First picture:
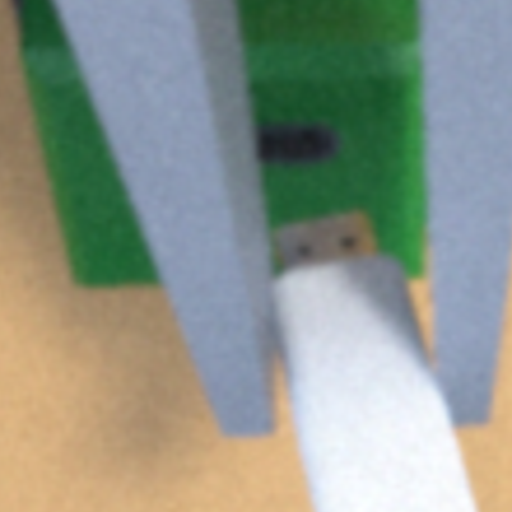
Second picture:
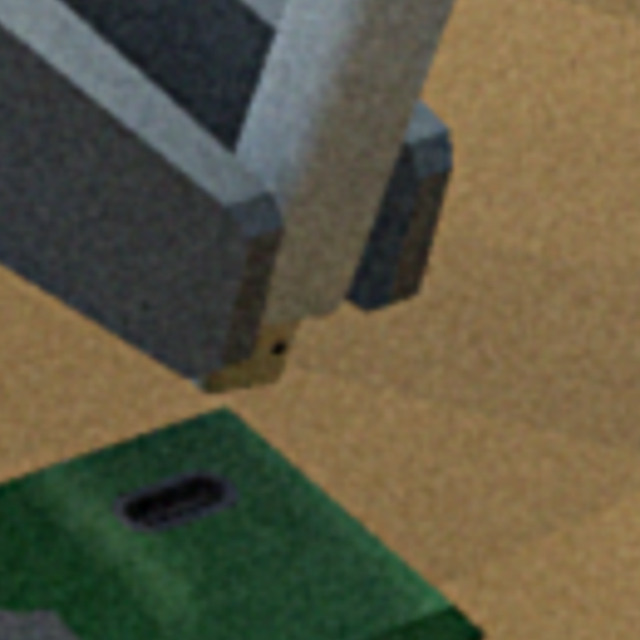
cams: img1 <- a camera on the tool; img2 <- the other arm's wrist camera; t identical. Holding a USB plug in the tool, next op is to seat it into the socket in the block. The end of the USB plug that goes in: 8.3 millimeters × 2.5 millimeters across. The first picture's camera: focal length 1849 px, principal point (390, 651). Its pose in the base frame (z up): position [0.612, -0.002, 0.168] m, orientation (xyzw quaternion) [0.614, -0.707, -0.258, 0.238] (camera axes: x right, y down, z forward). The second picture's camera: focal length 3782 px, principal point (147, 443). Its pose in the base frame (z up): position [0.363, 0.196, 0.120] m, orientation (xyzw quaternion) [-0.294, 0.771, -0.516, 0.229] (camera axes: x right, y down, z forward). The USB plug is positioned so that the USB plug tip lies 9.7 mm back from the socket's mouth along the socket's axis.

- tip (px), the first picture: (319, 227)
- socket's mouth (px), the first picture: (280, 144)
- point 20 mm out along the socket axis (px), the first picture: (278, 325)
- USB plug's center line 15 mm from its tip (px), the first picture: (355, 363)
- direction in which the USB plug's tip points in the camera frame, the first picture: [-0.21, -0.84, 0.50]
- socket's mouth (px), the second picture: (175, 501)
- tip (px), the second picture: (234, 381)
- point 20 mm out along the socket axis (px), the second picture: (225, 276)
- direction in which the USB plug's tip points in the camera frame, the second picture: [-0.30, 0.84, 0.46]
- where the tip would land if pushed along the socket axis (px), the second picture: (210, 487)
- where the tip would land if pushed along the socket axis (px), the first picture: (319, 142)

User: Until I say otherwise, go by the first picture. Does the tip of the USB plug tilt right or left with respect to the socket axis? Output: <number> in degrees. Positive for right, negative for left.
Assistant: -10.6

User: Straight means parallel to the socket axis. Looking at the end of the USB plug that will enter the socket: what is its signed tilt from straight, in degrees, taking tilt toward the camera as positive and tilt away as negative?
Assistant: -2.0°

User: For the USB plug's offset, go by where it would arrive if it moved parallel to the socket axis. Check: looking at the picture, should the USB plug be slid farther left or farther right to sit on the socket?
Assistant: Farther left

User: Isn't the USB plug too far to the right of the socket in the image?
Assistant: Yes

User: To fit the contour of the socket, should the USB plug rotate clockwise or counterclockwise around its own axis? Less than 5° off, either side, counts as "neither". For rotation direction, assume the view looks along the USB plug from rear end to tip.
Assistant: neither
